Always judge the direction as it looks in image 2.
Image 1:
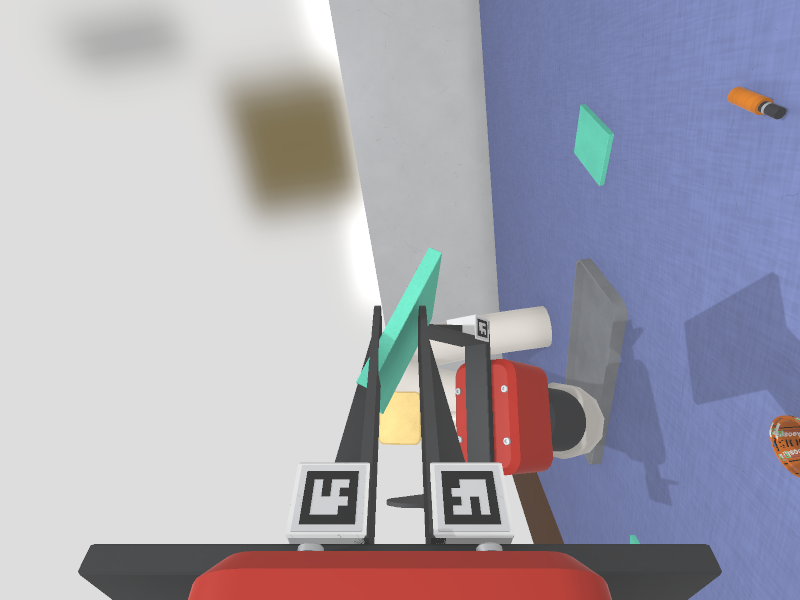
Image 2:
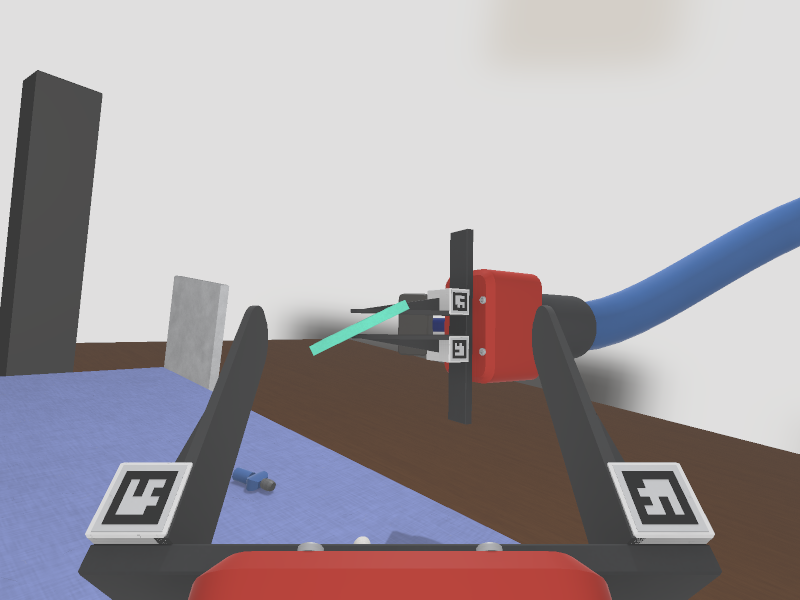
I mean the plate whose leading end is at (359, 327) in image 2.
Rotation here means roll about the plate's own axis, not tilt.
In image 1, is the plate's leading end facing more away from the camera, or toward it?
away

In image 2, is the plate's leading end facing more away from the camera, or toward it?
toward

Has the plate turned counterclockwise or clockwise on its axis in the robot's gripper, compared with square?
counterclockwise
